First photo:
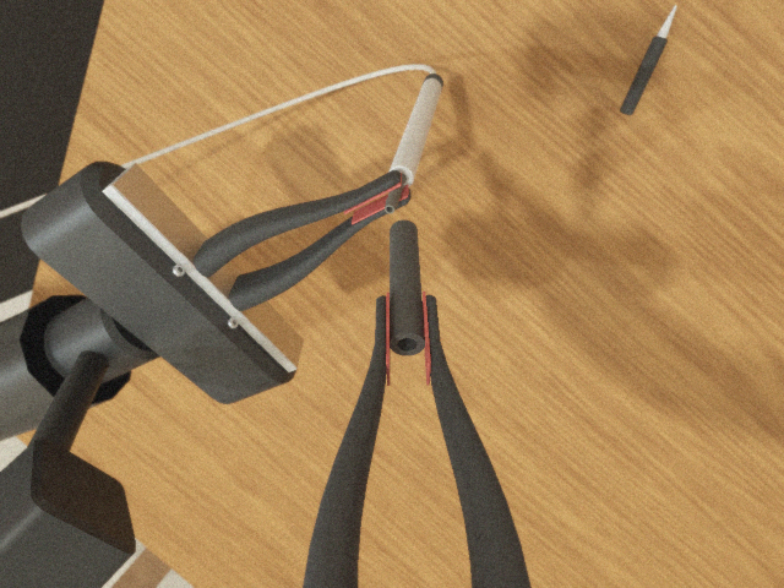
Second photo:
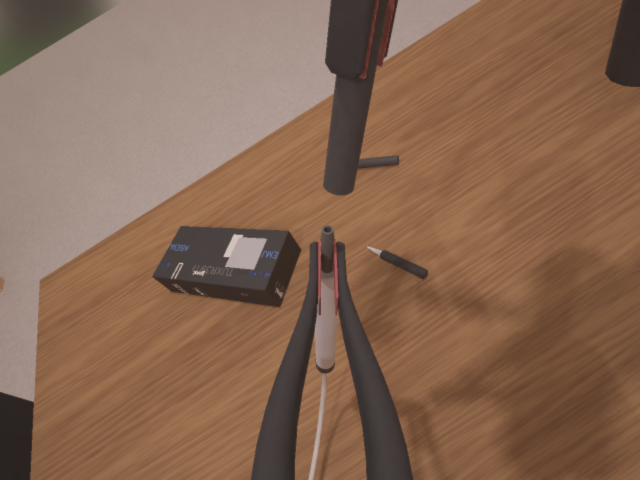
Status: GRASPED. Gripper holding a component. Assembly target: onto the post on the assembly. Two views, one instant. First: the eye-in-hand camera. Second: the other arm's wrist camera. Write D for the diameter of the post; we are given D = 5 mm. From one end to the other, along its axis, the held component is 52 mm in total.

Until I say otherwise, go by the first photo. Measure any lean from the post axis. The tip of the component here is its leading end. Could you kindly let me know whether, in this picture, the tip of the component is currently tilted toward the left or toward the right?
The tip is tilted toward the left.
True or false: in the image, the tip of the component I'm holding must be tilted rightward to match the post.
True
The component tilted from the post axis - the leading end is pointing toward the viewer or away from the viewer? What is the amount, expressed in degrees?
away, 3°
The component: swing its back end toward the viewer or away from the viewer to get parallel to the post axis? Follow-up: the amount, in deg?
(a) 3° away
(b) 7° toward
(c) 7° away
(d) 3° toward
a
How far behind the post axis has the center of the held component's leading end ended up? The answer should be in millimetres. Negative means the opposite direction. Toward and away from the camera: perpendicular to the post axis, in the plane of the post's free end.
-2
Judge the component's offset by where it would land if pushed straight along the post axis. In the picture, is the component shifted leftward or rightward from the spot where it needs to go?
It's shifted rightward.
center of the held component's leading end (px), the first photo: [403, 230]
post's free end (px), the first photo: [389, 209]
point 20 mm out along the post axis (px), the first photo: [378, 242]
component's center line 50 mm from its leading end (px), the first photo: [407, 339]
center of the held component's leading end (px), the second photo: [338, 186]
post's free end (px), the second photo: [327, 229]
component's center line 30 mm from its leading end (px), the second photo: [352, 91]
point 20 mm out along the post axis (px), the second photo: [328, 185]
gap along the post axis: 13 mm
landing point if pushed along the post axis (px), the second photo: [337, 213]
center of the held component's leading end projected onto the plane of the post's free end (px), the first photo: [409, 210]
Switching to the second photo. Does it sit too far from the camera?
Yes.
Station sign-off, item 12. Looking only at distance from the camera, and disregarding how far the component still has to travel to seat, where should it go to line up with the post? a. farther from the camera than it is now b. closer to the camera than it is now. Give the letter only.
b
